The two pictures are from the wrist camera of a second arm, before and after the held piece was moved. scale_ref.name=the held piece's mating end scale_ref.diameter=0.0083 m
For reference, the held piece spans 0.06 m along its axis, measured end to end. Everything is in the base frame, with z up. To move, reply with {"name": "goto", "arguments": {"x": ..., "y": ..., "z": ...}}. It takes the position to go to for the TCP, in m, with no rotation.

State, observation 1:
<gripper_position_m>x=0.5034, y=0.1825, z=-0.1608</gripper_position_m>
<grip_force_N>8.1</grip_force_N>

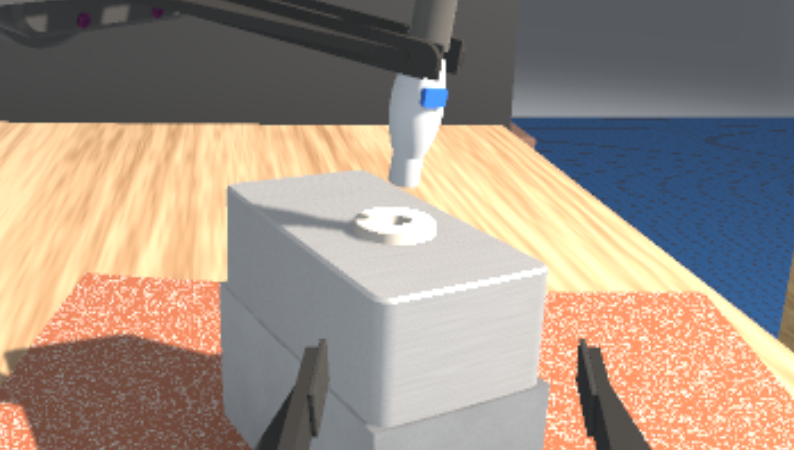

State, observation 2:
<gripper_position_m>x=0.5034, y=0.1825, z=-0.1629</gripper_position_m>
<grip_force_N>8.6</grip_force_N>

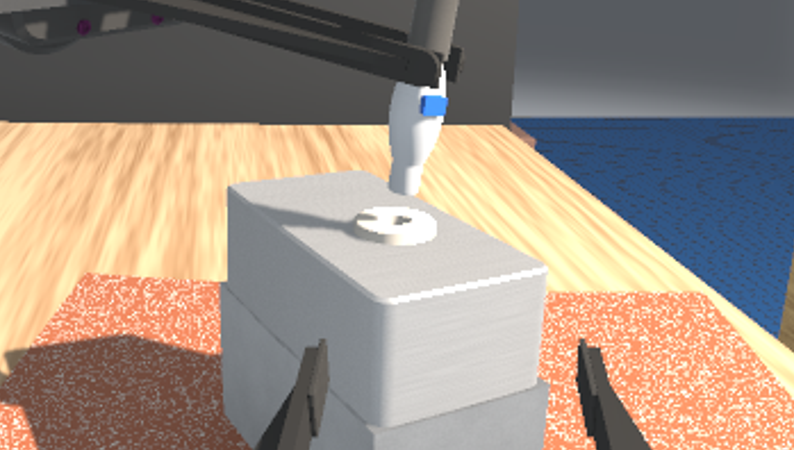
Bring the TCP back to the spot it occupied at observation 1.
{"name": "goto", "arguments": {"x": 0.5034, "y": 0.1825, "z": -0.1608}}
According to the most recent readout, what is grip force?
8.6 N
